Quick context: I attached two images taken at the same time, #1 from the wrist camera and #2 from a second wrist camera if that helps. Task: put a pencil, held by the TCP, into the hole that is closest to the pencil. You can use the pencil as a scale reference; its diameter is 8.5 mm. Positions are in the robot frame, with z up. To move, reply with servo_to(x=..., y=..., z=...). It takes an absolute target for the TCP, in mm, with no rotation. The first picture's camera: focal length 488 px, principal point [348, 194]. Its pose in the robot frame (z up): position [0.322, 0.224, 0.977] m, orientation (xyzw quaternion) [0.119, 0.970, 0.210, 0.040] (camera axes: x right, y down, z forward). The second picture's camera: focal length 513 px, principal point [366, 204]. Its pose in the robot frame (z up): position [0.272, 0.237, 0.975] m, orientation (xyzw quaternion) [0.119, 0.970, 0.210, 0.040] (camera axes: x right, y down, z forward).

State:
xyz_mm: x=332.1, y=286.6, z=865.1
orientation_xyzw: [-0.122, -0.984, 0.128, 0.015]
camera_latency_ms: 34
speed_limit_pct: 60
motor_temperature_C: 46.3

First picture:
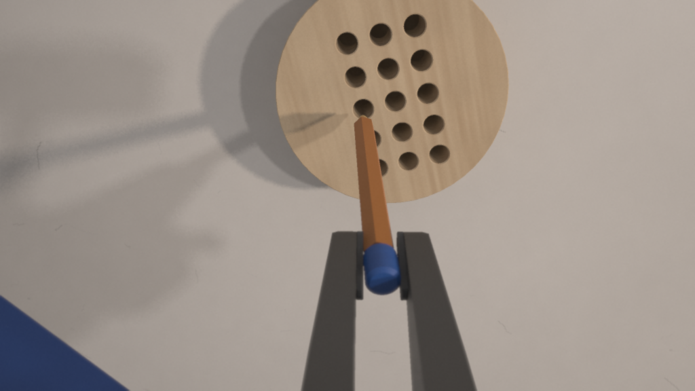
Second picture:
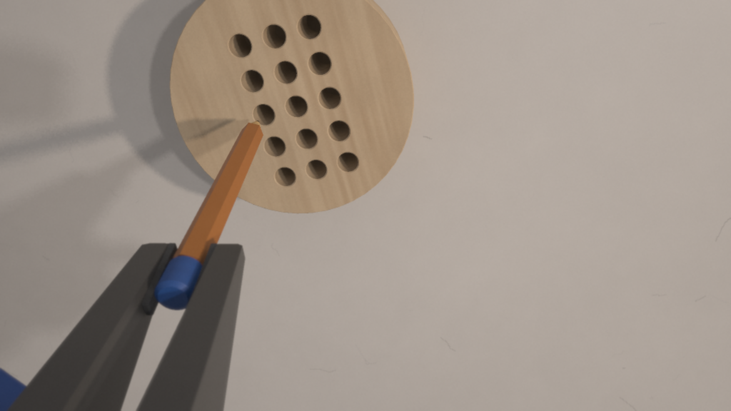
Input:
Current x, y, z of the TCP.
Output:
x=332.1, y=286.6, z=865.1

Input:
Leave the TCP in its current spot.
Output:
servo_to(x=332.1, y=286.6, z=865.1)

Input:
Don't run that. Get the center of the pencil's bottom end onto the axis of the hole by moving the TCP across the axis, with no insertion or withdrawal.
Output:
servo_to(x=331.9, y=286.7, z=865.1)
